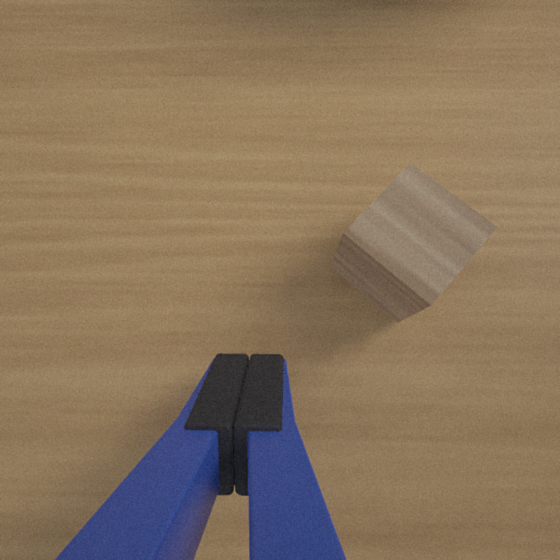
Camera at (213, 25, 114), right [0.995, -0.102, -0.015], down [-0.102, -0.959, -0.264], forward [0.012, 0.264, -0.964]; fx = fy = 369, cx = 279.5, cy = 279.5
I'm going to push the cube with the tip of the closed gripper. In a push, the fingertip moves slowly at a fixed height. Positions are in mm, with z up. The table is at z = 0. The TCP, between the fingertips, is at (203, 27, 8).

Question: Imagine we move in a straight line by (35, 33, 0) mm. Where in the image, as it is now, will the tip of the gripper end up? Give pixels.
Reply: (356, 254)

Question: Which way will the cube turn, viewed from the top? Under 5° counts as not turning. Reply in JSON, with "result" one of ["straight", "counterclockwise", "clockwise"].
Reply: {"result": "clockwise"}

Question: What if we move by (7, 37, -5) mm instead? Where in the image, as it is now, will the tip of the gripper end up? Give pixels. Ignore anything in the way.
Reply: (265, 259)
